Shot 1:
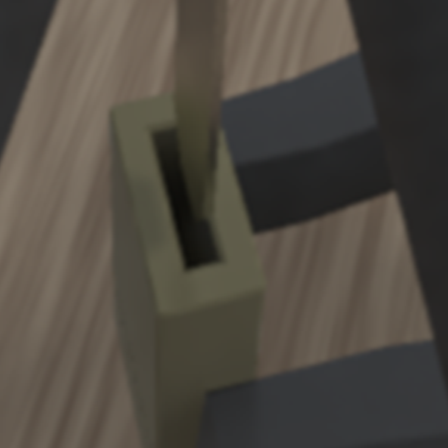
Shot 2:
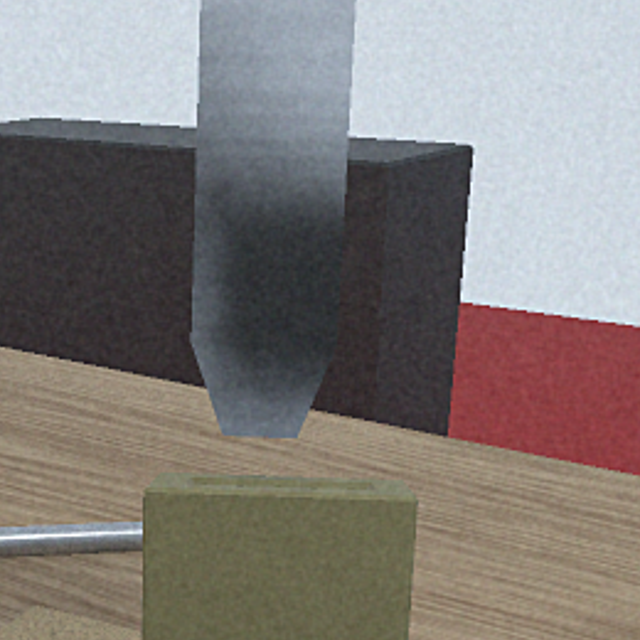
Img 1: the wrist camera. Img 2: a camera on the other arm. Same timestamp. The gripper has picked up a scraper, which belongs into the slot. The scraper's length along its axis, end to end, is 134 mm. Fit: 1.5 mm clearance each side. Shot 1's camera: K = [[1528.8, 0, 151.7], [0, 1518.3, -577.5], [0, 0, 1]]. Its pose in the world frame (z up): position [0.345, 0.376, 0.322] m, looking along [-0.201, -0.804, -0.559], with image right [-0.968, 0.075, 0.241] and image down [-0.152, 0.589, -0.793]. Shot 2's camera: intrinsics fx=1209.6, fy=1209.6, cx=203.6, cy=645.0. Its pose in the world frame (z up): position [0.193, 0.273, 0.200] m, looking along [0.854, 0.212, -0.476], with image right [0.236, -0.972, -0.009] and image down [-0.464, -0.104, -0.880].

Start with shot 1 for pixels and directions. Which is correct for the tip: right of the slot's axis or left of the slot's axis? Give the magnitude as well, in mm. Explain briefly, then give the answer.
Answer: Tip at (191, 192), slot at (184, 192)
Gap along the axis ≈ 4.1 mm
Pushed straight in, it lands at (190, 210)
Its miss has a component of 6.8 px right
Scale that way ≈ 9.12 px/mm
Offset = 6.8 / 9.12 = 0.7 mm
=> right, 0.7 mm
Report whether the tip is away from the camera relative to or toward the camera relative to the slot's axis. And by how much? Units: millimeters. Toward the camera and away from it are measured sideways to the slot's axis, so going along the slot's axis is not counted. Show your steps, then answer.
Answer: Shot 1: tip at (191, 192), slot at (184, 192)
Shot 2: tip at (259, 436), slot at (280, 483)
Let g be the gap along the axis, d the offset away from shot 1's camera, and s the offset to the right in shot 1
s ≈ 0.7 mm
In shot 1 it looks 0.1 mm out along the axis: 0.43 g + 0.9 d = 0.1
In shot 2 it looks 4.1 mm out along the axis: 0.99 g - 0.04 d - 0.12 s = 4.1
Solving: g = 4.2 mm, d = -1.9 mm
=> toward, 1.9 mm
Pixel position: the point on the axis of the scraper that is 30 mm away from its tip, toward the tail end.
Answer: (198, 39)
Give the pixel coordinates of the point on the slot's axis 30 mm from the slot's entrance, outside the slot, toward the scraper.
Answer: (189, 45)
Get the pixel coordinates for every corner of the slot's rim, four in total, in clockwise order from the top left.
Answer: (149, 129), (183, 121), (221, 259), (184, 269)
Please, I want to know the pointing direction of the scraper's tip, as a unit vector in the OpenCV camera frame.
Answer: [-0.01, 0.80, 0.60]
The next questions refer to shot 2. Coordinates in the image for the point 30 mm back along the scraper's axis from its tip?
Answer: (275, 72)
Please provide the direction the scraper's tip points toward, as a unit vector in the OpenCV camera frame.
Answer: [-0.03, 0.97, 0.26]
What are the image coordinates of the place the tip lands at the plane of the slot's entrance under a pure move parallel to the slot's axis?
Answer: (258, 482)
